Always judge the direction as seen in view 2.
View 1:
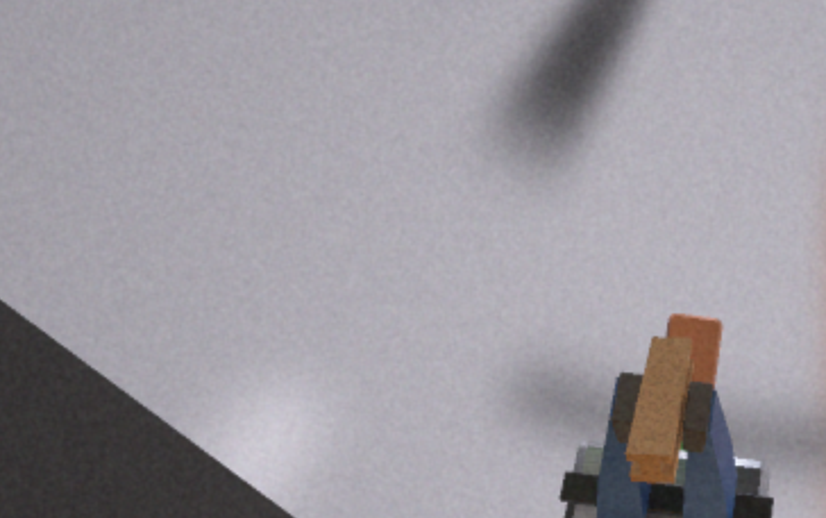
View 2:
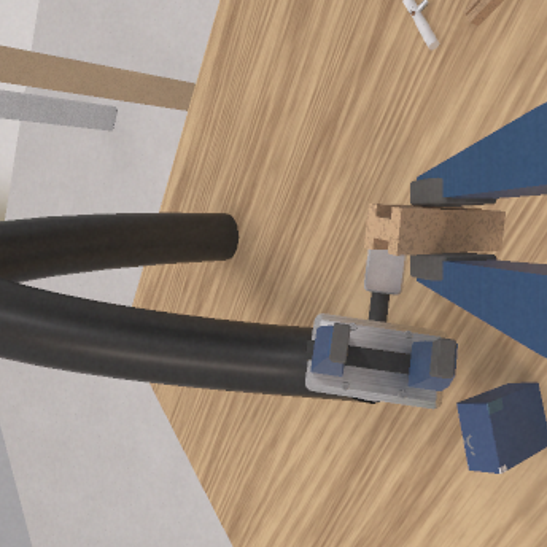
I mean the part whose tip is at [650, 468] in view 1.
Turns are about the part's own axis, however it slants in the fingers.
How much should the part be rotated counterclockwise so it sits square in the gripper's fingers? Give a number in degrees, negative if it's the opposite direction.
+8

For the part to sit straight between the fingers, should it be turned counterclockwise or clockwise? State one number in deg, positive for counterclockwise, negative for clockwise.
+8

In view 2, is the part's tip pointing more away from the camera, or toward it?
Away

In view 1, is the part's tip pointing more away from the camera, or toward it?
Toward
